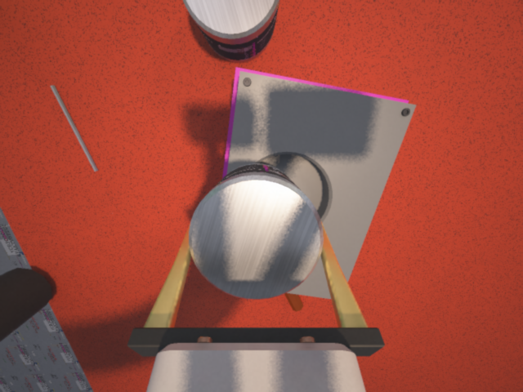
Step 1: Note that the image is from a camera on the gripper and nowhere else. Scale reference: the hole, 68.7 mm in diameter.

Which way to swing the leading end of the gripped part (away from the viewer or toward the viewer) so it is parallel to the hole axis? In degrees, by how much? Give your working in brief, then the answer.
Leading end at [256, 205]
50 mm back along its center line: [256, 232]
If it were straight, that would be at [255, 240]
The difference has a component of 8.1 px toward the viewer
At about 1.71 px/mm, that's 8.1 / 1.71 = 4.7 mm
Its back end leans asin(4.7 / 50) = 5° that way, so its leading end points away from the viewer
Answer: Toward, 5°
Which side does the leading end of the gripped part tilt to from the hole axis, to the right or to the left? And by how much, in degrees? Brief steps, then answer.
Leading end at [256, 205]
50 mm back along its center line: [256, 232]
If it were straight, that would be at [255, 240]
The difference has a component of 1.9 px to the right
At about 1.92 px/mm, that's 1.9 / 1.92 = 1.0 mm
Its back end leans asin(1.0 / 50) = 1° that way, so its leading end points to the left
Answer: Left, 1°
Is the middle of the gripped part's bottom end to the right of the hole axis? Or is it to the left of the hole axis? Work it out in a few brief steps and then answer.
Leading end at [256, 205], hole at [284, 199]
Gap along the axis ≈ 7.1 mm
Pushed straight in, it lands at [256, 202]
Its miss has a component of 28.6 px to the left
Scale that way ≈ 1.31 px/mm
Offset = 28.6 / 1.31 = 21.8 mm
Answer: Left
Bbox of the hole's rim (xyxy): [240, 154, 329, 239]
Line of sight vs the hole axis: 21°
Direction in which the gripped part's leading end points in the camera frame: [0.00, -0.25, 0.97]
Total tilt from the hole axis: 6°
